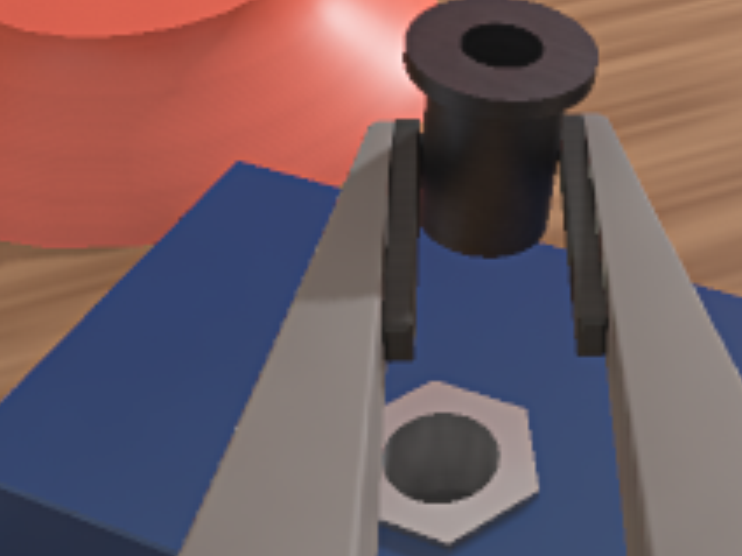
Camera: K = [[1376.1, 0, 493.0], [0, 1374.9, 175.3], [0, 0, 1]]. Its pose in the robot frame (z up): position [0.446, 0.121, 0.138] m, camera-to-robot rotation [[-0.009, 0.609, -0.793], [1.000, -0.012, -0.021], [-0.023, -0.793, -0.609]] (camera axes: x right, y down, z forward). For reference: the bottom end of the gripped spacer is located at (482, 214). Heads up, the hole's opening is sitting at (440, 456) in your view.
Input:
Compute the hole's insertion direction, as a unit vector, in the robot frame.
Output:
[0.00, 0.00, -1.00]

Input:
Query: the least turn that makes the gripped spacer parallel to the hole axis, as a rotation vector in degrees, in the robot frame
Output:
[7, 0, 0]

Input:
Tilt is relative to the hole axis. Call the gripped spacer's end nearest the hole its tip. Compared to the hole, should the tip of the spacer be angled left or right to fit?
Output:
Right.

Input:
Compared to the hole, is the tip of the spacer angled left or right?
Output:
Left.

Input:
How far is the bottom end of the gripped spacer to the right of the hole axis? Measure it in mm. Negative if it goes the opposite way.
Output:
5.6

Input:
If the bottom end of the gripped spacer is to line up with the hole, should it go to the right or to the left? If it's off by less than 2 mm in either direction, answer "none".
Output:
Left

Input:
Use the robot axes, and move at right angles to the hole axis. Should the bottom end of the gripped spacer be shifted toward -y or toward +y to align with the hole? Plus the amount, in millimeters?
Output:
-y, 5.7 mm

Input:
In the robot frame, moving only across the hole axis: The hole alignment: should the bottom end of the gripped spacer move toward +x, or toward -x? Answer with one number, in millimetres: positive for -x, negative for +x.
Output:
0.1
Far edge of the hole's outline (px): (439, 412)
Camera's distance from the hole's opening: 15.8 cm
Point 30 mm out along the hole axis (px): (426, 254)
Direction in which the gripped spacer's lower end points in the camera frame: [-0.09, 0.79, 0.60]
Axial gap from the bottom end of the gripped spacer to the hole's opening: 35.1 mm
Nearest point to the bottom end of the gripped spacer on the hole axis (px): (424, 214)
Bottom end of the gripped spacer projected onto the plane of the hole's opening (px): (491, 457)
